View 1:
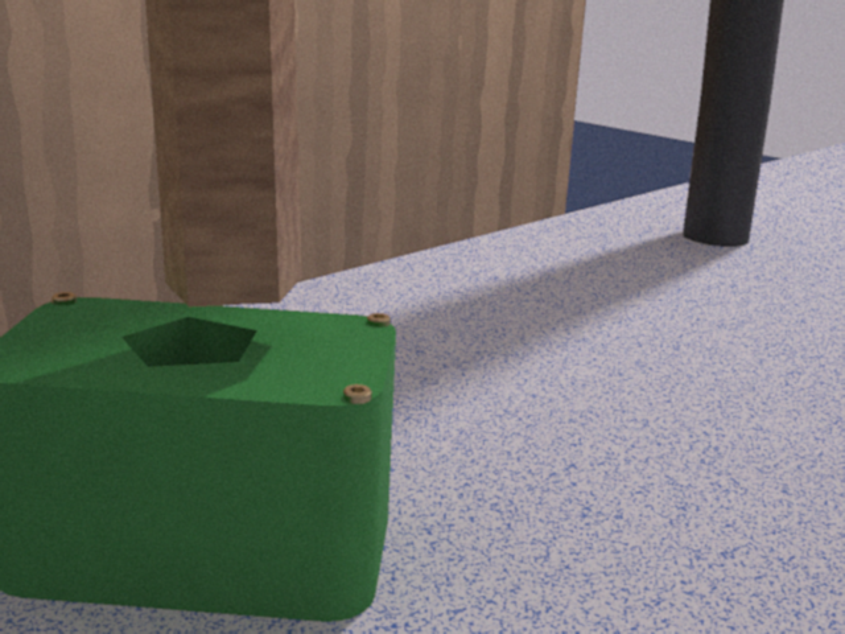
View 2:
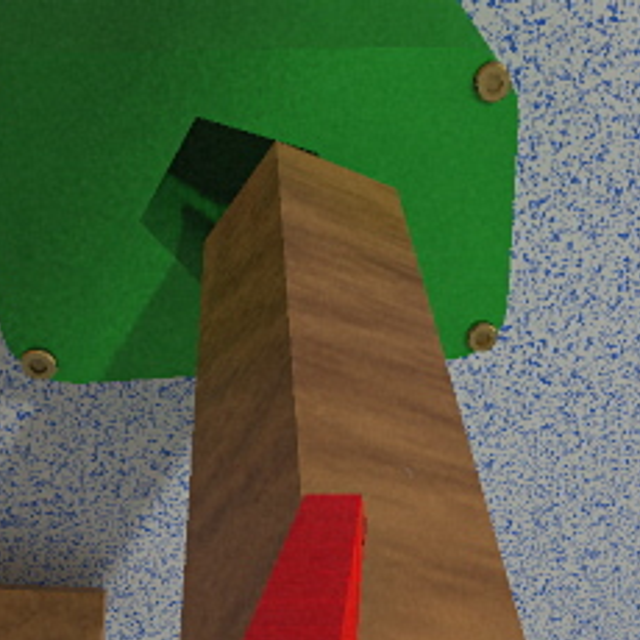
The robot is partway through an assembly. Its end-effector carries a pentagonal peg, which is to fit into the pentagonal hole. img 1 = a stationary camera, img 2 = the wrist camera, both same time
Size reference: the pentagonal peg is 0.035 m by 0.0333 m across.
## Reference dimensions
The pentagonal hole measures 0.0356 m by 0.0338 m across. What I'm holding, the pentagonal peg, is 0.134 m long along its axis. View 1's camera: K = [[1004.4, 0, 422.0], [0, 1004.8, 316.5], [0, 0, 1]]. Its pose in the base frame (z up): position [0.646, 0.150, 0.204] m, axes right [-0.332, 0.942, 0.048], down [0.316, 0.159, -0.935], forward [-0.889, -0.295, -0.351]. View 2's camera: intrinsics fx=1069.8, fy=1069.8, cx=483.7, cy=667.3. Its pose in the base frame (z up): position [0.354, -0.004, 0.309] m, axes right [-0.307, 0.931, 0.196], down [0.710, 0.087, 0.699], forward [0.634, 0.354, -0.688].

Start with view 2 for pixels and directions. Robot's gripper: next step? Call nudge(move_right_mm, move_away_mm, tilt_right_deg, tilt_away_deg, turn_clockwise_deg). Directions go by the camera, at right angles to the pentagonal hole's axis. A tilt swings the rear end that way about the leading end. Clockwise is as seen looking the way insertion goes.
nudge(-11.5, 0.1, 2, 2, -5)

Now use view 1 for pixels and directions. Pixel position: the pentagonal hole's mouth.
(191, 341)

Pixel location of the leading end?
(234, 287)

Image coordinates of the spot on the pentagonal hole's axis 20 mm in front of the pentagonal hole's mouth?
(188, 268)

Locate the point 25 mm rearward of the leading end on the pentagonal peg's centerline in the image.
(229, 190)

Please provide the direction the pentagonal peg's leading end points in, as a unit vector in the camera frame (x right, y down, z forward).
[-0.01, 0.95, 0.32]

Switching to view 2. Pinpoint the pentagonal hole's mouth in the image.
(242, 216)

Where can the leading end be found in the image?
(310, 246)

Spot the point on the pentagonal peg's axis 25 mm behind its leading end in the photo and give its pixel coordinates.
(317, 308)

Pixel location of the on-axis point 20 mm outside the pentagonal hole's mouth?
(246, 263)

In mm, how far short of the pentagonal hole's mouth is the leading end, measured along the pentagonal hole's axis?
15.6 mm

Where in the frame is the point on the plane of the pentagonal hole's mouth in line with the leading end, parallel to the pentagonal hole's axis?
(303, 211)

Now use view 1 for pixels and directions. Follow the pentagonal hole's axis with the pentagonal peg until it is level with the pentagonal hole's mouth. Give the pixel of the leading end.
(235, 343)

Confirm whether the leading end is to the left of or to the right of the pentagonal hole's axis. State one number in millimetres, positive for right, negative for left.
+11.2

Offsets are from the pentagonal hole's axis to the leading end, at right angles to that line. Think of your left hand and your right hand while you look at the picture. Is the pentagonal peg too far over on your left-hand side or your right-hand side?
It's too far over on the right-hand side.

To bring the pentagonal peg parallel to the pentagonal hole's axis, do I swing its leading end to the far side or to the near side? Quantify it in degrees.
2° to the far side

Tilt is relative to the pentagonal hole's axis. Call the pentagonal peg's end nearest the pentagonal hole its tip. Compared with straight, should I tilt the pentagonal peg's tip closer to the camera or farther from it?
Farther from the camera.
